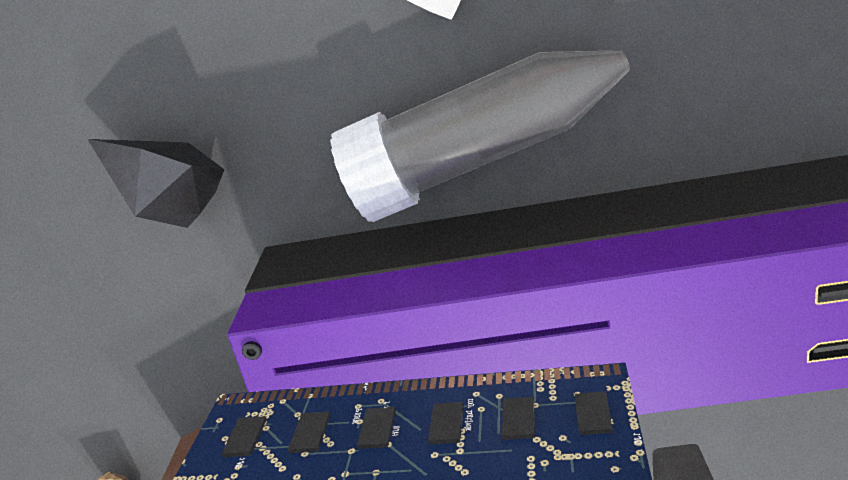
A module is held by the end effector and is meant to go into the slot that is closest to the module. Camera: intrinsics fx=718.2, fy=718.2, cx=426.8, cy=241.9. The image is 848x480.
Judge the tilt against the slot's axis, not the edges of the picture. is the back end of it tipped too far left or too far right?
left

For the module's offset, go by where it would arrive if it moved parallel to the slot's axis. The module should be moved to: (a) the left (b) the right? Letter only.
b

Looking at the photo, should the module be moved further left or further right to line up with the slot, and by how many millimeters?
Further right, 5.8 mm

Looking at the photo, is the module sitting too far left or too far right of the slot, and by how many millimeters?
Too far left, 5.8 mm

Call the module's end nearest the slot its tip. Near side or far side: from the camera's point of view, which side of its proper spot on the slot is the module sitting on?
Near side

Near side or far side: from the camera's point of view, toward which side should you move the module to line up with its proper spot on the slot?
Far side
